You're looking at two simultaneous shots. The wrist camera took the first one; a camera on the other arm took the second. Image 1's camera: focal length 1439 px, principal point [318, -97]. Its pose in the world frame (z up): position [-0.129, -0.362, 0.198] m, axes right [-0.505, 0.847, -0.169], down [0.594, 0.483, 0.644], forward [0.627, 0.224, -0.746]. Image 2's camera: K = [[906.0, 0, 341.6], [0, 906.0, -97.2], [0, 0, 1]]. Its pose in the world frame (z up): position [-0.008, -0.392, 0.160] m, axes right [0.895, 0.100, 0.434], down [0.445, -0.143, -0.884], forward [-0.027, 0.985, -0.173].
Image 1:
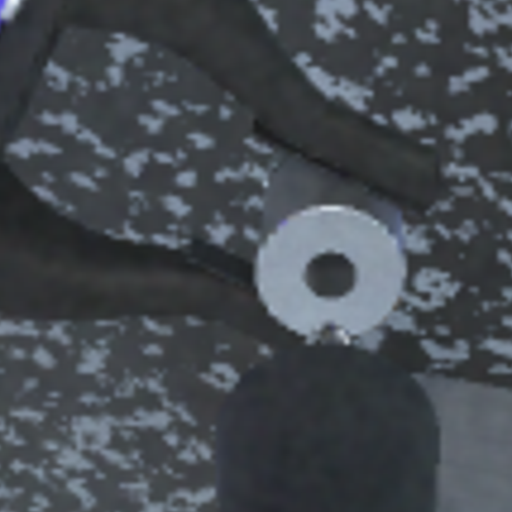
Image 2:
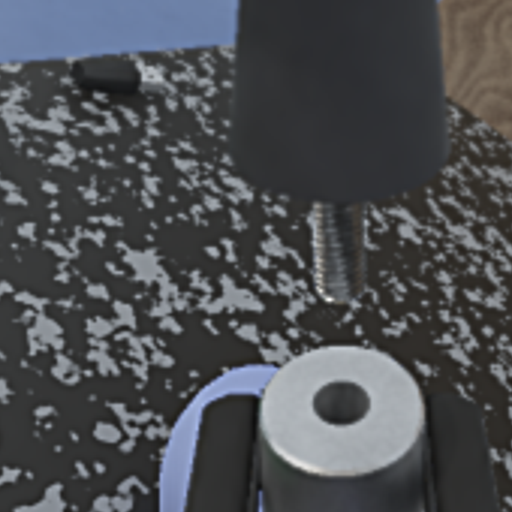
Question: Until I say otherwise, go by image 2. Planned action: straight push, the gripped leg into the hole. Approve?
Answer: Yes. It's lined up and straight, so push it straight in.
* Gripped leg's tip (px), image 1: [329, 344]
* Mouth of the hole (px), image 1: [330, 275]
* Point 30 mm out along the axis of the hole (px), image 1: [328, 419]
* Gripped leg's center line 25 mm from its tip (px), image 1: [327, 483]
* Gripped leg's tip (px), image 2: [340, 287]
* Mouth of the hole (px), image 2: [341, 402]
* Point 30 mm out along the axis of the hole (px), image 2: [339, 173]
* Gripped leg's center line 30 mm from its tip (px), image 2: [338, 40]
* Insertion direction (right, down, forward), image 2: [0.01, 0.97, 0.24]
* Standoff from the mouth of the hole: 16 mm
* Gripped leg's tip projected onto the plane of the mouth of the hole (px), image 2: [341, 402]
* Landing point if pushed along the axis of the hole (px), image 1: [330, 275]
